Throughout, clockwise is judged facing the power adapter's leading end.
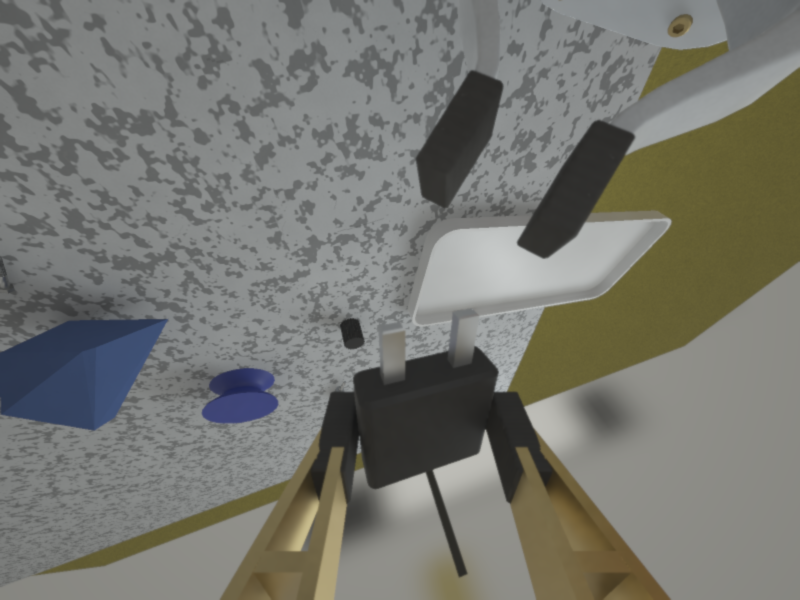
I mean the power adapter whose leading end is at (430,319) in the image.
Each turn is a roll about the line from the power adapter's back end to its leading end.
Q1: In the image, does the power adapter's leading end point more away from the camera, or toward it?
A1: toward
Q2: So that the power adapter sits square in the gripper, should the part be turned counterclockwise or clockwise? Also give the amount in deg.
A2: 18° clockwise
